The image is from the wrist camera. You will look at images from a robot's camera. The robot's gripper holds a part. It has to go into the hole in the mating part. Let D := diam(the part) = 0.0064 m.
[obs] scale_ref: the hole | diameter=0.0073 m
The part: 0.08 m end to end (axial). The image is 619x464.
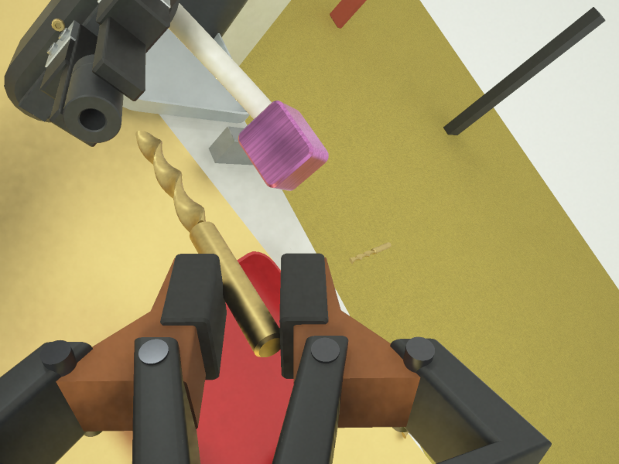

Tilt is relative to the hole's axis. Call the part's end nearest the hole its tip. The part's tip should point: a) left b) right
b
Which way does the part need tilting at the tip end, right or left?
Right
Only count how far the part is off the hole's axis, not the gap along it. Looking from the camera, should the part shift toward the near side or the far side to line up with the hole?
Far side
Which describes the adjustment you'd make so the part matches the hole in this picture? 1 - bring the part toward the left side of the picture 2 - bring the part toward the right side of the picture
1
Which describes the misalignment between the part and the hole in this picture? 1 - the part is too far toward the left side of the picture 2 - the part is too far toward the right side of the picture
2
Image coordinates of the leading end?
[145, 136]
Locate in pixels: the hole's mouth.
[92, 120]
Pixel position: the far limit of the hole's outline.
[92, 130]
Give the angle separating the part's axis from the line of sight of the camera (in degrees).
33
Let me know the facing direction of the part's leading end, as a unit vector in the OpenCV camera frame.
[-0.49, -0.61, 0.63]
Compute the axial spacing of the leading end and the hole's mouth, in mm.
14.6
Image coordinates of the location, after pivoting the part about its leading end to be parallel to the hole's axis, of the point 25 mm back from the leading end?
[145, 190]
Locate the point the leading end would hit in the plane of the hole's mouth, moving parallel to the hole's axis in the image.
[145, 111]
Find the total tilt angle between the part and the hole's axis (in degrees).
17
